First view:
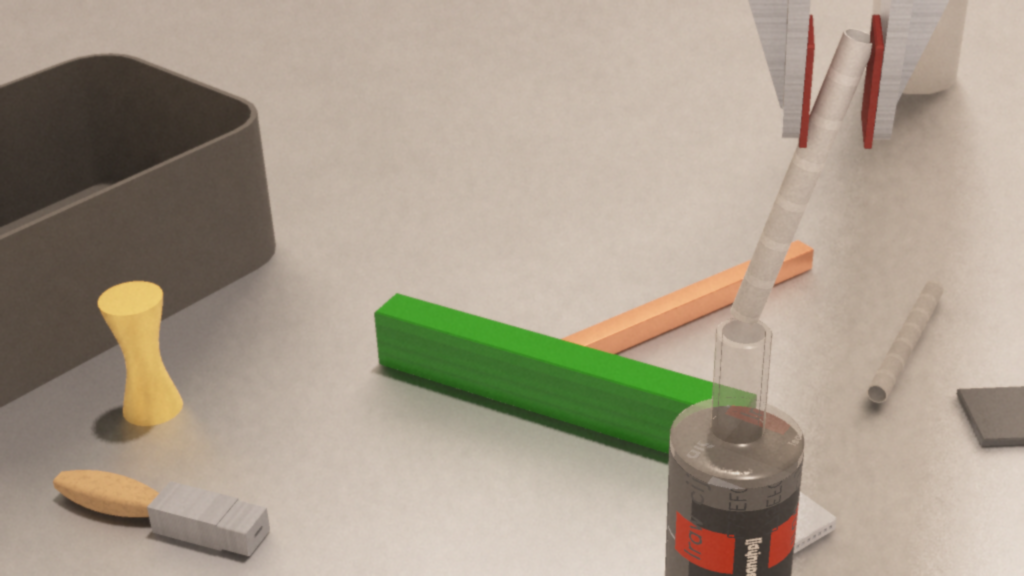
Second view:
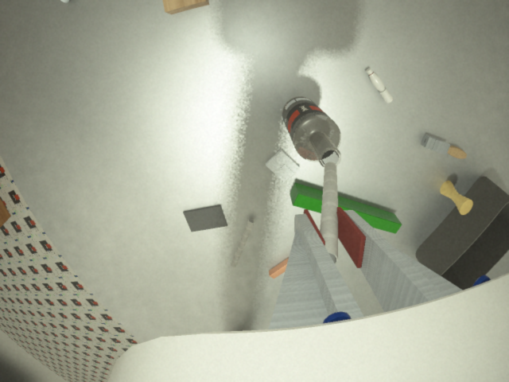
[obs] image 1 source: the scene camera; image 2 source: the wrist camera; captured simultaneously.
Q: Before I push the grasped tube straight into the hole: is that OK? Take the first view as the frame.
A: Not yet. Swing the grasped tube's tail end 15° left, pivoting on its tip. Move the grasped tube 5 mm towards the camera. Then push it straight in.
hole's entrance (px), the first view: [744, 331]
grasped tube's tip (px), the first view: [744, 314]
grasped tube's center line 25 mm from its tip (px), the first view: [777, 235]
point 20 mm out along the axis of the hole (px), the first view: [748, 265]
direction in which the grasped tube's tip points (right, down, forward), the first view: [-0.23, 0.80, 0.56]
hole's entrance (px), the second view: [330, 158]
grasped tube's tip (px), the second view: [330, 167]
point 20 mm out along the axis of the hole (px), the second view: [339, 173]
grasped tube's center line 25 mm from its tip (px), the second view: [330, 186]
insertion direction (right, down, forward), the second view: [-0.01, -0.51, 0.86]
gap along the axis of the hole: 2 mm
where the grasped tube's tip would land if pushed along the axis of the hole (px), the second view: [329, 166]
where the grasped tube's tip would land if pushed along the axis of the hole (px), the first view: [744, 320]
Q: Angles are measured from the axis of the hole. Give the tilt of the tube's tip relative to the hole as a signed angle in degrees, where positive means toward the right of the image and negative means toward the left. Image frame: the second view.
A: +15°
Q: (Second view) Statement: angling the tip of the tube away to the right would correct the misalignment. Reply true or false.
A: false
